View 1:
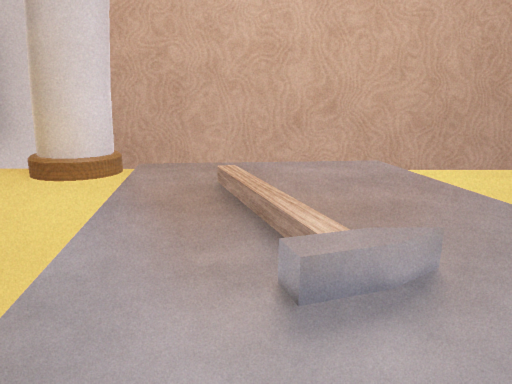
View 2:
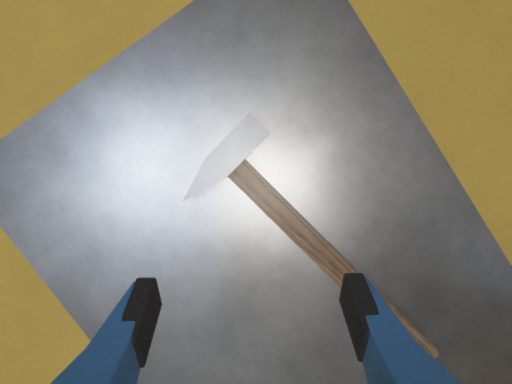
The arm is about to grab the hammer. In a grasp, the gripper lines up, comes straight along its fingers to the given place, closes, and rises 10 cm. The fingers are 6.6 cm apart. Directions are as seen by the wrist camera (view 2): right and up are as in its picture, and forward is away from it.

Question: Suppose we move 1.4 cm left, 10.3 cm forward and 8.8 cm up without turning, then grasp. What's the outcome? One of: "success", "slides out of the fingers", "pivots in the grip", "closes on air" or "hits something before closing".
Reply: slides out of the fingers

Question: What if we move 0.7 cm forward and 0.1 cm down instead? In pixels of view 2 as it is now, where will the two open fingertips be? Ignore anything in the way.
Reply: (164, 287) and (335, 283)

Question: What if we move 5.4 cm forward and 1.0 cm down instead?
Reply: (190, 277) and (314, 274)

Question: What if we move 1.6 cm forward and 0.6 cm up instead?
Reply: (171, 265) and (330, 261)

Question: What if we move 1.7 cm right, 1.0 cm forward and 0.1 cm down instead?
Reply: (209, 285) and (376, 281)

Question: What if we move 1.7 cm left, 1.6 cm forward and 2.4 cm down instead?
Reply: (129, 337) and (289, 333)

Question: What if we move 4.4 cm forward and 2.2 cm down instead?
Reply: (186, 307) and (317, 304)

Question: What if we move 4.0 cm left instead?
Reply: (48, 291) and (231, 287)
